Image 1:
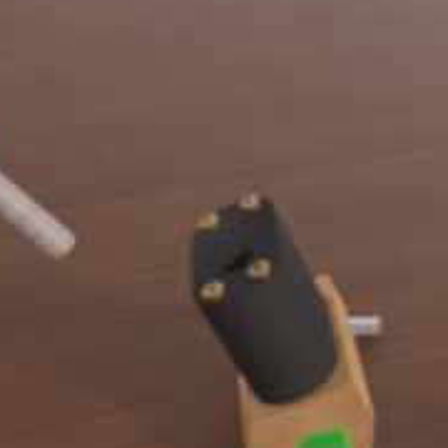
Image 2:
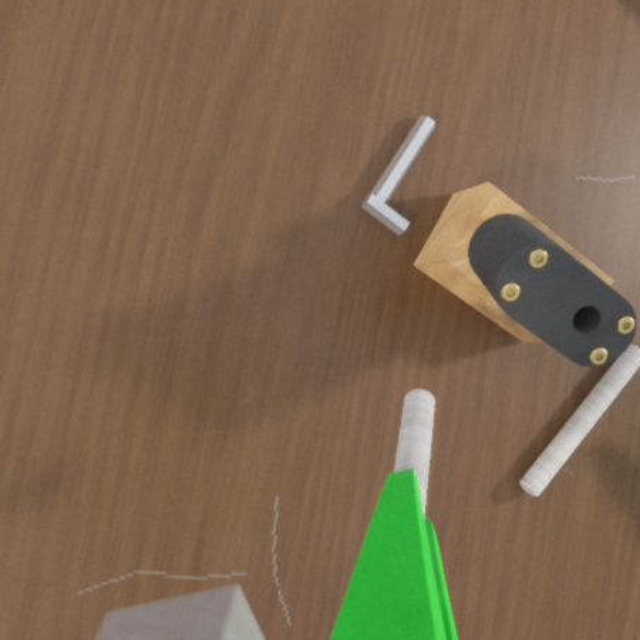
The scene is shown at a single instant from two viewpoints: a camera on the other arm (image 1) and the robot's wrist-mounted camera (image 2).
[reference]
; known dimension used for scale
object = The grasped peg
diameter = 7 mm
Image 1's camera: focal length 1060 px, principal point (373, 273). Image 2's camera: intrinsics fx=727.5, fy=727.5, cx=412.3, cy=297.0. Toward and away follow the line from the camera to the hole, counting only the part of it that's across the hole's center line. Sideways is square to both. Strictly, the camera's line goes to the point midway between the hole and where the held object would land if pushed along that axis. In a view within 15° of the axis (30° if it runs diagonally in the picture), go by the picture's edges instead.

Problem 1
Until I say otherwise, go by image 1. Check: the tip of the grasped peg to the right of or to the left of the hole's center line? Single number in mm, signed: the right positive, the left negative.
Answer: -28.4
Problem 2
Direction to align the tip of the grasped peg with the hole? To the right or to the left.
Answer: Right
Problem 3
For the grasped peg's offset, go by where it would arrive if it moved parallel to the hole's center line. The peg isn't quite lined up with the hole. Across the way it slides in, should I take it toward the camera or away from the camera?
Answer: toward
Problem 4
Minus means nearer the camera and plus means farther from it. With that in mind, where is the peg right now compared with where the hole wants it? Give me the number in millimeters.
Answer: +33.6 mm
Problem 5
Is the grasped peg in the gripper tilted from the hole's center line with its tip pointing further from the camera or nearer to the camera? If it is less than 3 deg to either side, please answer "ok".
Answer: Nearer
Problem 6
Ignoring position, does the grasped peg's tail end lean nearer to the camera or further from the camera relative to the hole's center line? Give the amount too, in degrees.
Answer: Further, 9 deg
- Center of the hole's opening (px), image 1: (237, 261)
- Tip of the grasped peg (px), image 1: (65, 250)
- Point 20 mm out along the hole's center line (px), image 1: (188, 180)
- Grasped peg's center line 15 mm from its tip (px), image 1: (11, 204)
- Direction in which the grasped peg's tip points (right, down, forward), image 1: [0.66, 0.64, 0.40]
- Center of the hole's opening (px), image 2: (586, 319)
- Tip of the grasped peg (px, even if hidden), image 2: (419, 399)
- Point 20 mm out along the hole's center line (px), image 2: (622, 355)
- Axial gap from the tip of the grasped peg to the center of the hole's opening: 7.6 mm
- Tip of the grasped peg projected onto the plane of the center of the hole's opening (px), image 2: (414, 384)
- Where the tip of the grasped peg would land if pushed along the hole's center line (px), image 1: (84, 276)
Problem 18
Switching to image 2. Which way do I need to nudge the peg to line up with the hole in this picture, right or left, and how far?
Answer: Right, 42.7 mm
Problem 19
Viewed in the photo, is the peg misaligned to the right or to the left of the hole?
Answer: Left
